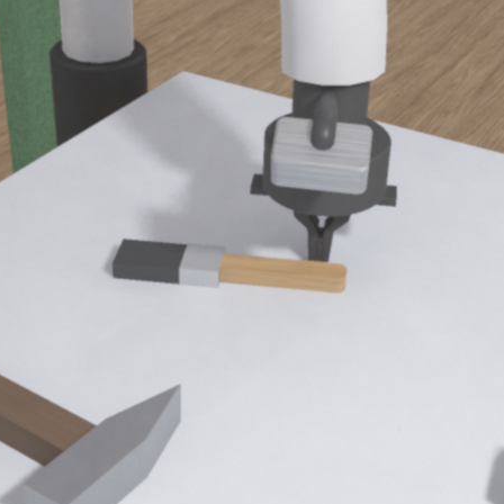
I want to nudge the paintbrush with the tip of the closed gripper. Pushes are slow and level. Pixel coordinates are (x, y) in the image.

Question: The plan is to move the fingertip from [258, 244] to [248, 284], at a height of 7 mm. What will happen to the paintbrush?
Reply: It slides, and turns clockwise by about 25° (seen from above).
